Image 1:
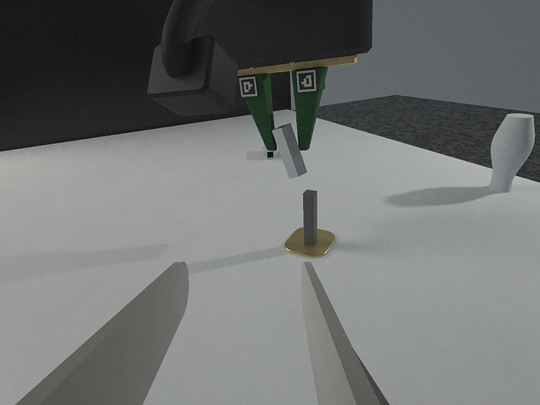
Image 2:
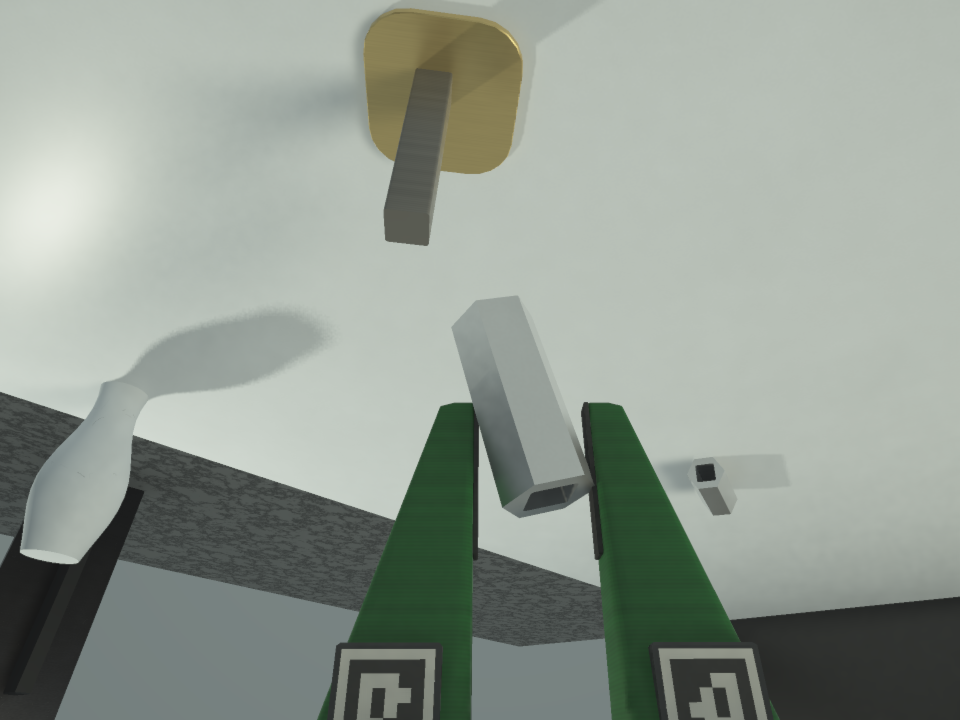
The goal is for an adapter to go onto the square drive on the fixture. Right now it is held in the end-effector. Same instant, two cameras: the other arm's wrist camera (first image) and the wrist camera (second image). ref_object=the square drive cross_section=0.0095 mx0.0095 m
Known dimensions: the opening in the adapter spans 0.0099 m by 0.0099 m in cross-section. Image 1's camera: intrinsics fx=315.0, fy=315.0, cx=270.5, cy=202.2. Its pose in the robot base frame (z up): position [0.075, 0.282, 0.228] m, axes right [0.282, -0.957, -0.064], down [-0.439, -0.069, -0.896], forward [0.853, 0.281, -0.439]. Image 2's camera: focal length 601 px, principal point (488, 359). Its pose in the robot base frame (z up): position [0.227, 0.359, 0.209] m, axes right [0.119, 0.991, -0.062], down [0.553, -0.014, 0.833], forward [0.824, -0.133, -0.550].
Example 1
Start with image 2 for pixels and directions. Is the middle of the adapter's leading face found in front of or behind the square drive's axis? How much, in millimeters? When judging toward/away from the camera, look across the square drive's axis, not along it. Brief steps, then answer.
Image 2: leading end at (491, 320), square drive at (406, 228)
Image 1: leading end at (297, 174), square drive at (310, 192)
Let g be the gap along the axis, d the offset away from image 2's camera, and s the offset to the right in image 2
s ≈ 21.4 mm
In image 2 it looks 16.7 mm out along the axis: 0.71 g + 0.7 d - 0.08 s = 16.7
In image 1 it looks 16.7 mm out along the axis: 0.91 g + 0.38 d + 0.17 s = 16.7
Solving: g = 5.8 mm, d = 20.4 mm
So: behind, 20.4 mm
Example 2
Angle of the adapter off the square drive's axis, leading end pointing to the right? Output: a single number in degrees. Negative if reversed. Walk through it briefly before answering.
Leading end at (491, 320)
30 mm back along its center line: (528, 430)
If it were straight, that would be at (483, 434)
The difference has a component of 43.9 px to the right
At about 4.72 px/mm, that's 43.9 / 4.72 = 9.3 mm
Its back end leans asin(9.3 / 30) = 18° that way, so its leading end points to the left
So: -18
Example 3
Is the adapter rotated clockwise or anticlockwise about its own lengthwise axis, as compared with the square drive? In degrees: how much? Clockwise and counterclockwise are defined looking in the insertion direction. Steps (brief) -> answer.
Across its leading end, its midline runs from (453, 325) to (529, 315)
Matched to the square drive, that would run from (453, 326) to (529, 315)
So it's rolled about 2° clockwise
So: clockwise, 2°
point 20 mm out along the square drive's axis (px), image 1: (309, 169)
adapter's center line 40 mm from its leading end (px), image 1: (283, 132)
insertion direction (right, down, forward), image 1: [0.06, 0.90, 0.44]
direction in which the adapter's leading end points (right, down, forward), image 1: [0.35, 0.89, 0.30]
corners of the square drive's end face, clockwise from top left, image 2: (383, 208), (429, 213), (428, 246), (385, 241)
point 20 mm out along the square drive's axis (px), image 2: (392, 301)
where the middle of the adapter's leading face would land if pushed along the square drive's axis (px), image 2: (493, 301)
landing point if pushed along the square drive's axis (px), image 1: (298, 180)
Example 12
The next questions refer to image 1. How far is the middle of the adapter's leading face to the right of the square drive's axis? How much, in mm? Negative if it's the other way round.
-10.2
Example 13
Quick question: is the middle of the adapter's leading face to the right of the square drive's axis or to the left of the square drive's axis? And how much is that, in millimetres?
left, 10.2 mm
